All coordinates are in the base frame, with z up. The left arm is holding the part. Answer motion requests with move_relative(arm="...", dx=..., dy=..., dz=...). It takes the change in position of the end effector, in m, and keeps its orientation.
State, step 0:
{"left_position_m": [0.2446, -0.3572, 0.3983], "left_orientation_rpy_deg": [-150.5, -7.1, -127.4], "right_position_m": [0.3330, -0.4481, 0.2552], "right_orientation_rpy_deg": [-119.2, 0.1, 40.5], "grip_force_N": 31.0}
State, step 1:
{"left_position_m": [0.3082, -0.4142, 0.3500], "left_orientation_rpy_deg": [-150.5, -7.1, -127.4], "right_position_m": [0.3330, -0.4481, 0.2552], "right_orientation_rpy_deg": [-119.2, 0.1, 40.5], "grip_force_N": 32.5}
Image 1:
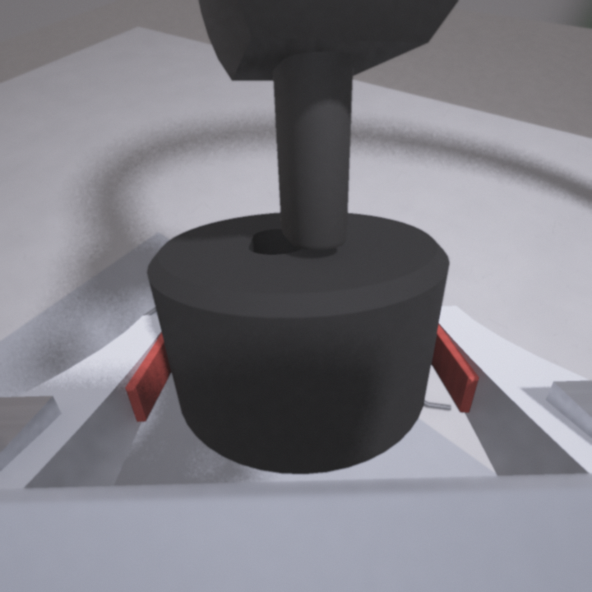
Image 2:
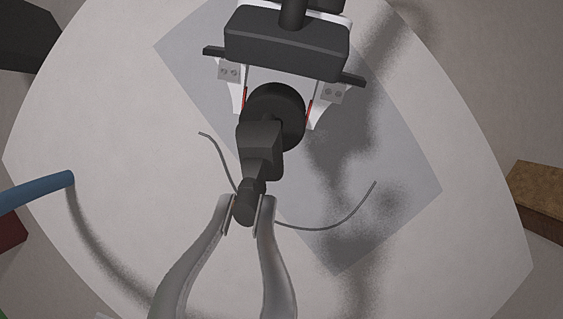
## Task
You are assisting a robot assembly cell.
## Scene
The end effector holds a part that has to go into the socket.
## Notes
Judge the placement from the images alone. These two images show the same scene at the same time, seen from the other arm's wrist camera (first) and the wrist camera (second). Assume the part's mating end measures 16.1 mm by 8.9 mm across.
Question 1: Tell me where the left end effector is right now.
[0.3082, -0.4142, 0.3500]
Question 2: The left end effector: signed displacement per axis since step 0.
[0.0636, -0.0570, -0.0483]
